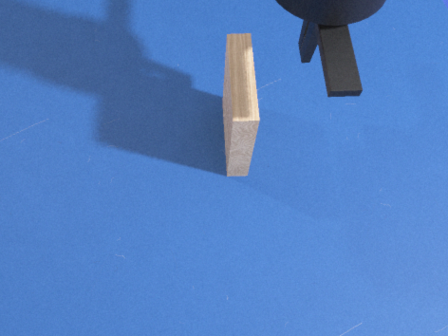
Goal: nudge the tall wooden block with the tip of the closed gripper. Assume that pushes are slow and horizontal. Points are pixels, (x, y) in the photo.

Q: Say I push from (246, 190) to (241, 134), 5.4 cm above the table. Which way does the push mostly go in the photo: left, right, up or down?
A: up

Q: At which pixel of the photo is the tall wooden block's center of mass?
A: (237, 110)

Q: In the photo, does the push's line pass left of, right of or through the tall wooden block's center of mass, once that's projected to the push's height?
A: Through it

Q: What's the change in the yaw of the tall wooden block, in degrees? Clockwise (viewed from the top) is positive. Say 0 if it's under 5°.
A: 0
